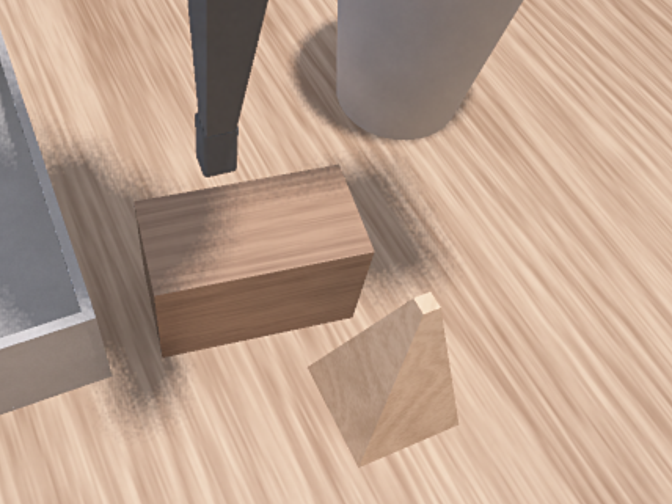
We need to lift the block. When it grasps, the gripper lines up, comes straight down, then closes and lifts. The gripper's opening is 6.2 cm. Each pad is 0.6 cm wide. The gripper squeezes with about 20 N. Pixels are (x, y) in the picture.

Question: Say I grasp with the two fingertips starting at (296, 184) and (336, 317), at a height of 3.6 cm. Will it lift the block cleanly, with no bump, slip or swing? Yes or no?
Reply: Yes
